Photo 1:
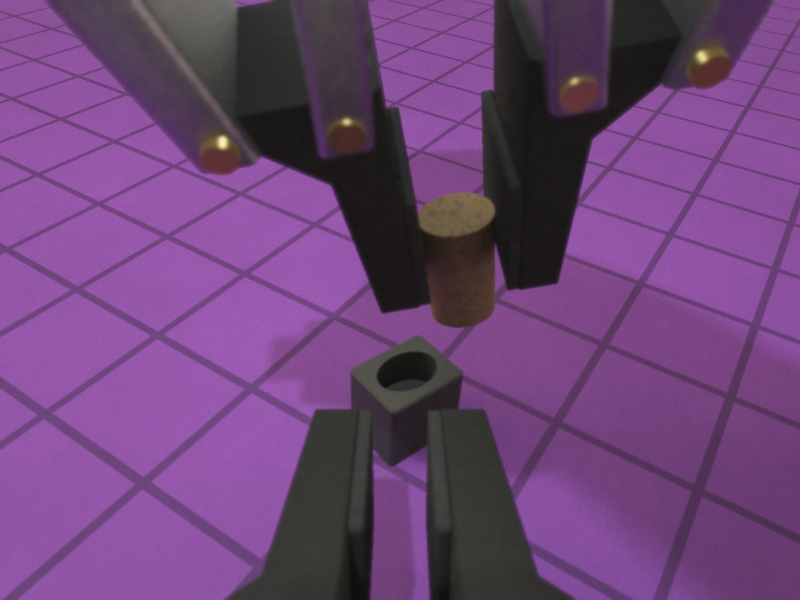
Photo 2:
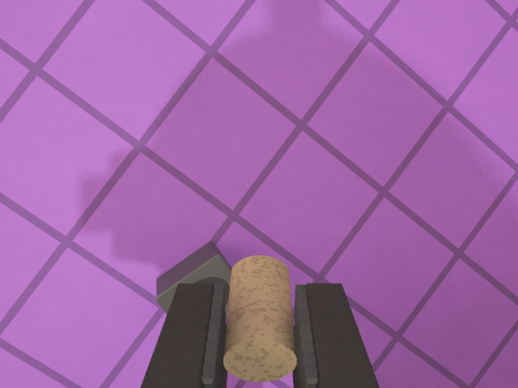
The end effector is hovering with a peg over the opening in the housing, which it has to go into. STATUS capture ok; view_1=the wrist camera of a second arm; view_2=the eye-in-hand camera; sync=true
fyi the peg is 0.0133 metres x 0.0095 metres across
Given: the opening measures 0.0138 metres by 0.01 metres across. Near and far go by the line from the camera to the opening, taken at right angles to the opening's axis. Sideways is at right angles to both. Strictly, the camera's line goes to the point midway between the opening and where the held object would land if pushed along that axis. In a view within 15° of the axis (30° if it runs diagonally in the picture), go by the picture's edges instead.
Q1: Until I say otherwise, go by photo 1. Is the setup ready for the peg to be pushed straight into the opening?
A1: No. Tilt the peg's back end 7° right and 19° farther from the camera, pivoting on its tip. Roll it 32° counterclockwise, as seen from its back end. Move the peg 10 mm left and 11 mm closer to the camera. Then push it straight in.
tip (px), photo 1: (463, 307)
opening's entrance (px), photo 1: (407, 370)
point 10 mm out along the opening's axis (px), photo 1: (409, 334)
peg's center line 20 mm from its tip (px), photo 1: (458, 249)
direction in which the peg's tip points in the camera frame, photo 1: [0.12, 0.54, 0.83]
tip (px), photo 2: (260, 273)
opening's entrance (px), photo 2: (204, 299)
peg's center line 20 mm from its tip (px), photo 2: (260, 326)
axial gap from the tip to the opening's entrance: 9 mm
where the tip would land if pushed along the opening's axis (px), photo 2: (252, 263)
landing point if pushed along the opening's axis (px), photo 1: (458, 340)

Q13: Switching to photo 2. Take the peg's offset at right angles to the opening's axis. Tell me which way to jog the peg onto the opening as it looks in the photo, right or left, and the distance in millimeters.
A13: Left, 14 millimeters

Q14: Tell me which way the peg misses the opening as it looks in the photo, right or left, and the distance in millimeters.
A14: Right, 14 millimeters
